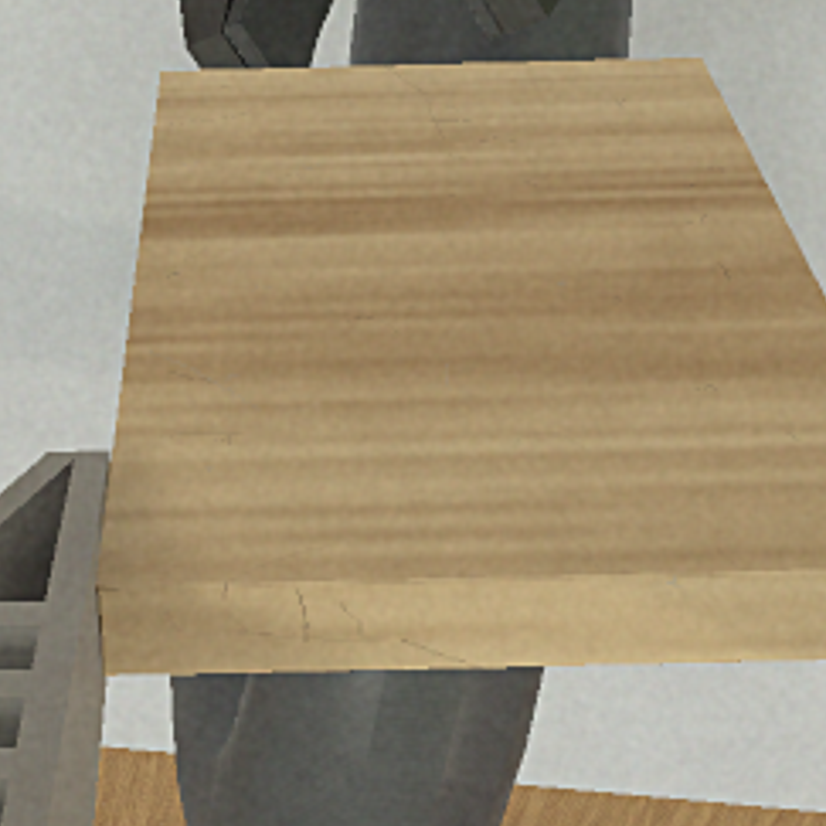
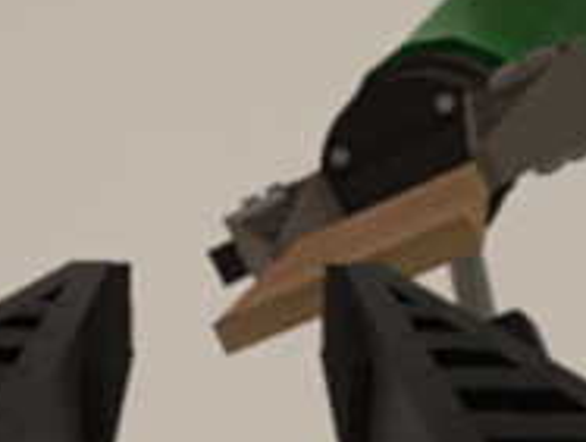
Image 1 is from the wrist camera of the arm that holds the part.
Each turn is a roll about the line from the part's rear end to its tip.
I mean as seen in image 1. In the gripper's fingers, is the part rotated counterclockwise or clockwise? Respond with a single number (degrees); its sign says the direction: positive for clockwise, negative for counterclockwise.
-2

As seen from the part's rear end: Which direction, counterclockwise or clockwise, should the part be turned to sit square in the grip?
Clockwise
